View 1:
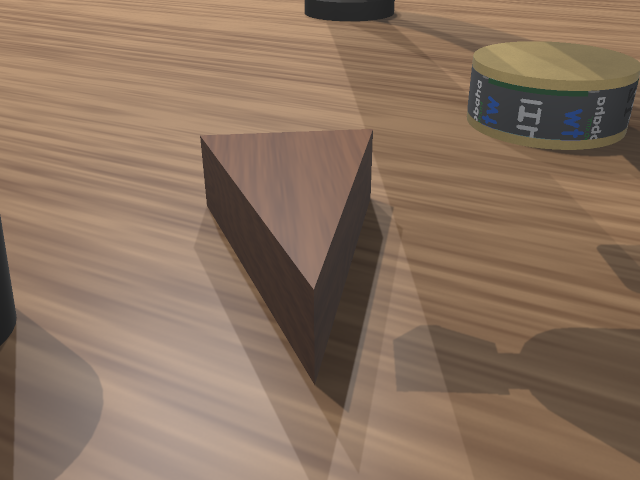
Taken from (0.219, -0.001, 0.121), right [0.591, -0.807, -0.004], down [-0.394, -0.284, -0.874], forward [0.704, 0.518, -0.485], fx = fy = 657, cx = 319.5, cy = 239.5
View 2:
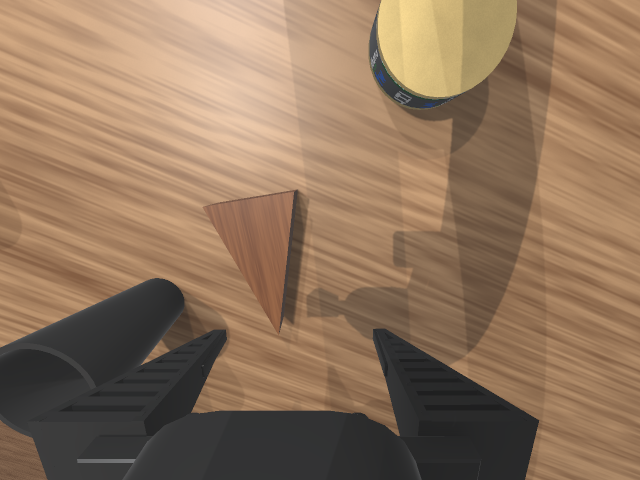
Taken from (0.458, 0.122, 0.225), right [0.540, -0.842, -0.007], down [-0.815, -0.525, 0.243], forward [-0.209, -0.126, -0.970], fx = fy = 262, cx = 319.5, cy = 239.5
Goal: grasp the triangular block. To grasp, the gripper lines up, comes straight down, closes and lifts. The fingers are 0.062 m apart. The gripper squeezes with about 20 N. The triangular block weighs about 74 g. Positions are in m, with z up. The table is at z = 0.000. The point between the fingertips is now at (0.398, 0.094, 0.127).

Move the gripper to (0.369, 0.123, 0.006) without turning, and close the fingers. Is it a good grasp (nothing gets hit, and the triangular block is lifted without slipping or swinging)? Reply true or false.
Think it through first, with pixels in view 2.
Open fingertips: (230, 261) and (301, 261)
Their height above the table: 0.006 m
Way in: clear.
The fingers overlap it by 0.025 m from their tips.
Width at the pads: 0.036 m
Once gripped, the pads press on it about 15° from head-on.
Weight: about 74 g
Center of mass: (263, 243), 0.019 m horizontally from the middle of where it's gripped
The pads can hold that.
Answer: true
